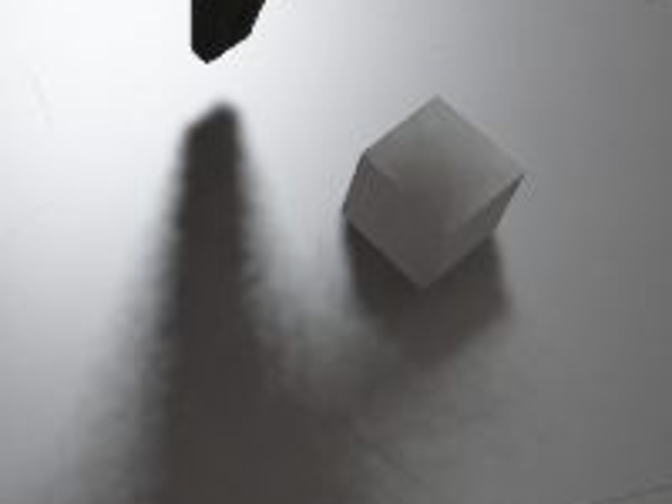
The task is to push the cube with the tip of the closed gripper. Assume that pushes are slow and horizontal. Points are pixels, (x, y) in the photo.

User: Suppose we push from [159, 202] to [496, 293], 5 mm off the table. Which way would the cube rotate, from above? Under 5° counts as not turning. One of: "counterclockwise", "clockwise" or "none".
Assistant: counterclockwise
